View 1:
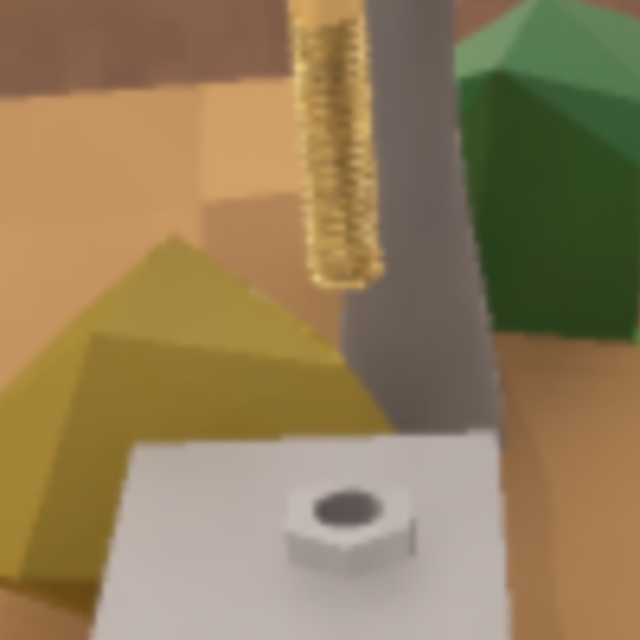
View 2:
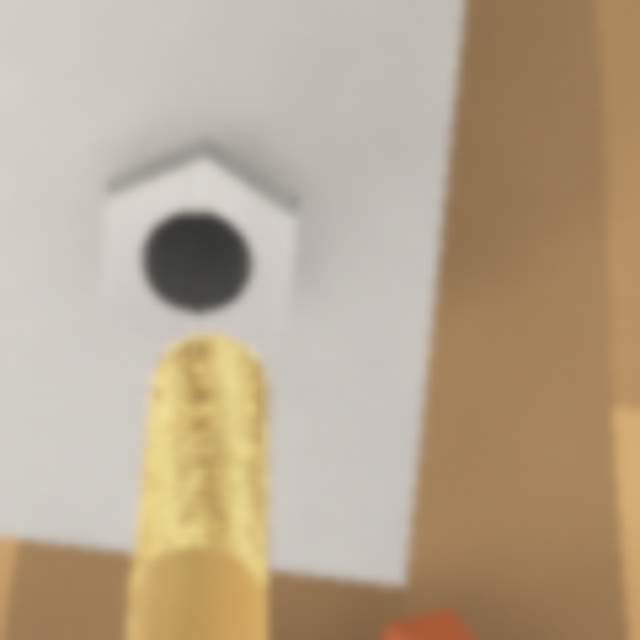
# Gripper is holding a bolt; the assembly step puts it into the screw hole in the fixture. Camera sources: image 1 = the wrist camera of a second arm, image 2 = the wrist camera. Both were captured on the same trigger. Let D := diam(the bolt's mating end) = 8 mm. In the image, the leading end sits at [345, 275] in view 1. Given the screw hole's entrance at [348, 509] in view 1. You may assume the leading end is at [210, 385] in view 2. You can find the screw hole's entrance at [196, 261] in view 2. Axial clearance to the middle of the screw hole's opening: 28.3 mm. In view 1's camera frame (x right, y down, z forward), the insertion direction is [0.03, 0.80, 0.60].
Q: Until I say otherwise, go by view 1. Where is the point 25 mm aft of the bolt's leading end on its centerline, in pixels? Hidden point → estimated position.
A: [329, 52]
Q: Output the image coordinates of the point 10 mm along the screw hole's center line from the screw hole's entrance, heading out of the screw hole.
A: [342, 435]
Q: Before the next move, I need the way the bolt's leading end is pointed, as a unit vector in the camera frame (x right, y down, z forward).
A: [0.04, 0.80, 0.60]
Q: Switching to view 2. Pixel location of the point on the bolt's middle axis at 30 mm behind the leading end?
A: [198, 611]
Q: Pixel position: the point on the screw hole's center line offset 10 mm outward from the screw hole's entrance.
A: [193, 316]
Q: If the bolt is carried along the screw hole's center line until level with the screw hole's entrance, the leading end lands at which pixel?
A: [218, 221]
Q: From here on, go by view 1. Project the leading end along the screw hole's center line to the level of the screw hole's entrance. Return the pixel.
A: [360, 493]
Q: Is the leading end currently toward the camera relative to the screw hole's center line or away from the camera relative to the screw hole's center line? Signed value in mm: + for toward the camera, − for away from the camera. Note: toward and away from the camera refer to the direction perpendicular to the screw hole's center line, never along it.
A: -3
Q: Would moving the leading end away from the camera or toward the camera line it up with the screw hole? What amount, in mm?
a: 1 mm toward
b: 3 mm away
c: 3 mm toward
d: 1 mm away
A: c
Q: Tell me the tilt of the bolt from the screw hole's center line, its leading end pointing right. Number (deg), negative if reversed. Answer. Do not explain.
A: 0
